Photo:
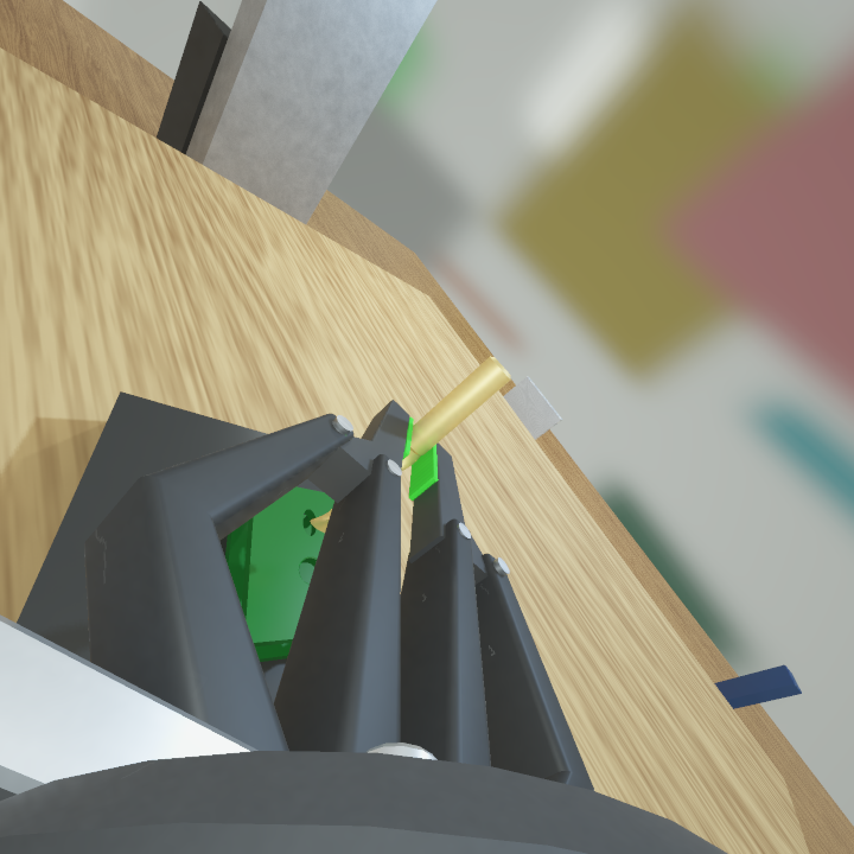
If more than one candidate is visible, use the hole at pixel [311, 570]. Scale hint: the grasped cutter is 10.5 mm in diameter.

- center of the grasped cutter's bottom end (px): (320, 526)
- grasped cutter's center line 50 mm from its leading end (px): (409, 448)
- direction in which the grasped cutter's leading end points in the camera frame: [-0.72, 0.64, 0.26]
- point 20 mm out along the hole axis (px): (337, 549)
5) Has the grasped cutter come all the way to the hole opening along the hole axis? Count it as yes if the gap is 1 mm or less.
no
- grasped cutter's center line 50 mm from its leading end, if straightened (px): (398, 456)
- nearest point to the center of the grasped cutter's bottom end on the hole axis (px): (339, 547)
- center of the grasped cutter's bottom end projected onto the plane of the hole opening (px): (294, 550)
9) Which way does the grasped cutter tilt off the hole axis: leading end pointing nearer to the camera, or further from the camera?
nearer
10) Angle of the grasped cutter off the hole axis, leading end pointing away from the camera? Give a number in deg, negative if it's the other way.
-12
